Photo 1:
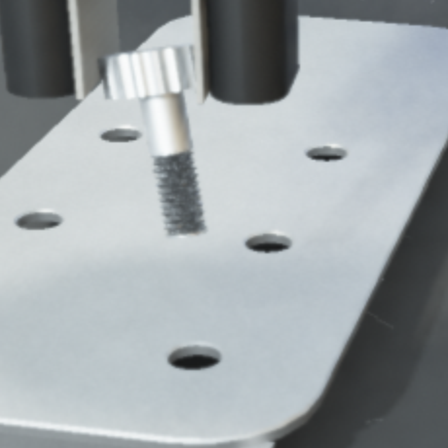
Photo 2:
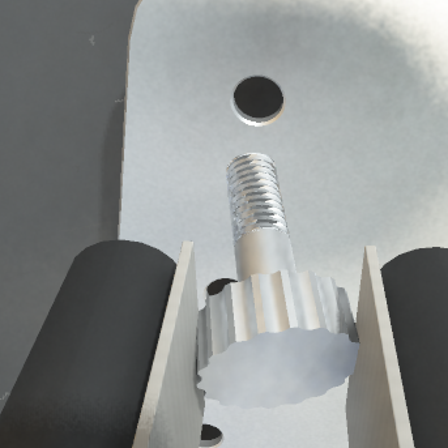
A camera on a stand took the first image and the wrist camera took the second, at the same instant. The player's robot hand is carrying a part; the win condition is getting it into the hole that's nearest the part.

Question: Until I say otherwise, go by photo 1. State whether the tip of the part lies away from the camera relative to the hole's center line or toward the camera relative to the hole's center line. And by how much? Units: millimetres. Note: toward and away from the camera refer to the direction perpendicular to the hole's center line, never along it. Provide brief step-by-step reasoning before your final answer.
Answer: Photo 1: leading end at (187, 234), hole at (194, 355)
Photo 2: leading end at (250, 168), hole at (258, 101)
Let g be the gap along the axis, d the offset away from photo 1's camera, and s the offset to the right in photo 1
s ≈ 0.1 mm
In photo 1 it looks 16.0 mm out along the axis: 0.88 g + 0.48 d = 16.0
In photo 2 it looks 8.0 mm out along the axis: 0.41 g + 0.87 d + 0.28 s = 8.0
Solving: g = 17.7 mm, d = 0.8 mm
Final answer: away, 0.8 mm

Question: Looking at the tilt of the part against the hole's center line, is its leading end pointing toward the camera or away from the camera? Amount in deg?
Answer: toward, 17 degrees
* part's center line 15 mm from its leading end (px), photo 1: (165, 120)
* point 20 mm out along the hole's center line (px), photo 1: (185, 222)
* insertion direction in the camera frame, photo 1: [-0.02, 0.85, 0.52]
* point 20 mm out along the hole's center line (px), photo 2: (249, 173)
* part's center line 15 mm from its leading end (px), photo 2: (267, 279)
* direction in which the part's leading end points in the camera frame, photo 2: [-0.16, -0.64, 0.75]
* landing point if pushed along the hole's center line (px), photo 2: (258, 105)
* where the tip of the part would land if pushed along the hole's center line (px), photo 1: (195, 353)

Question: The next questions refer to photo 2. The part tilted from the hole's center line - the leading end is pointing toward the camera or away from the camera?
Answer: toward

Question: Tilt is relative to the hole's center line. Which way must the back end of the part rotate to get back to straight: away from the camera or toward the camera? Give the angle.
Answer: Toward the camera, 14°
